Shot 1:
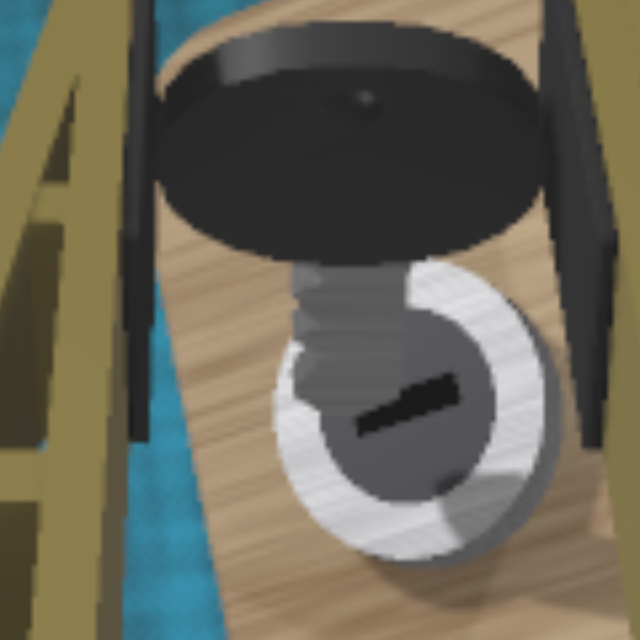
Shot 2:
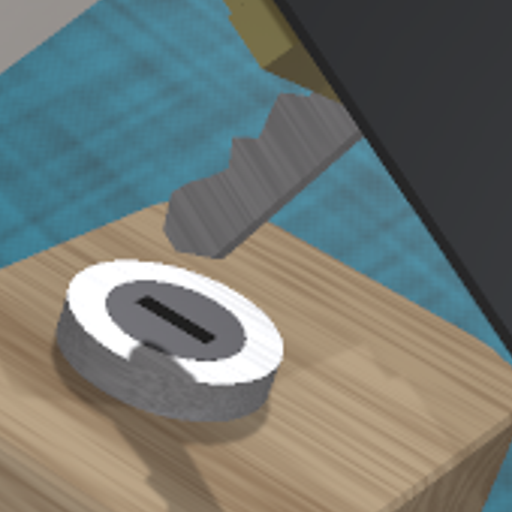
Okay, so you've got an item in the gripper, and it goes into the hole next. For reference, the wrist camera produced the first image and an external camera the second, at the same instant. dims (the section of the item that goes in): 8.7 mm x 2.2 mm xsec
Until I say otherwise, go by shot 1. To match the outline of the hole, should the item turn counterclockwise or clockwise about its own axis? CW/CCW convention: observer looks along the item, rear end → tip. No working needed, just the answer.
Counterclockwise
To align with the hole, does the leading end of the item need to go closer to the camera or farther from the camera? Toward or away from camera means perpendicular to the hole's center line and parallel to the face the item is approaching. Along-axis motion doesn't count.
Closer
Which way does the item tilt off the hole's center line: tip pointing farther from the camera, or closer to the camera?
Farther
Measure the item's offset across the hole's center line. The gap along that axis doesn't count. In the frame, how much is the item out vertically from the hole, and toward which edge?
2.1 mm, toward the bottom edge
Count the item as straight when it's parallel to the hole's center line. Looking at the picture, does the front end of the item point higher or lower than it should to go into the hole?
lower
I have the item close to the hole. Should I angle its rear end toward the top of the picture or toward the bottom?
Bottom
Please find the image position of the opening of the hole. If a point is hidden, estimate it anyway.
(406, 404)
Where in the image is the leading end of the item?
(340, 400)
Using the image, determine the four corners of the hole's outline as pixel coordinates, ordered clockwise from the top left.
(350, 405), (454, 370), (462, 402), (358, 437)
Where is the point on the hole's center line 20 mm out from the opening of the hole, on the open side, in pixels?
(305, 347)
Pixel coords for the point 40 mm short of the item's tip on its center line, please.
(350, 120)
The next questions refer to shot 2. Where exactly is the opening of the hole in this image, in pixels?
(175, 319)
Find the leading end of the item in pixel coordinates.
(175, 240)
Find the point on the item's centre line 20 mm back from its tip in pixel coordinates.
(317, 114)
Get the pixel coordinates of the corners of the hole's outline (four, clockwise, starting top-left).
(133, 301), (147, 295), (218, 337), (205, 344)
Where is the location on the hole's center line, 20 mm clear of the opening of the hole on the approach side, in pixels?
(233, 145)
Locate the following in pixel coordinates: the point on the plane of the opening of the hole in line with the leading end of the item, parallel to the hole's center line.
(153, 310)
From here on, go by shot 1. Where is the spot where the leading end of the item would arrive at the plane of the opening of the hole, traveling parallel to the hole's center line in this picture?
(380, 422)
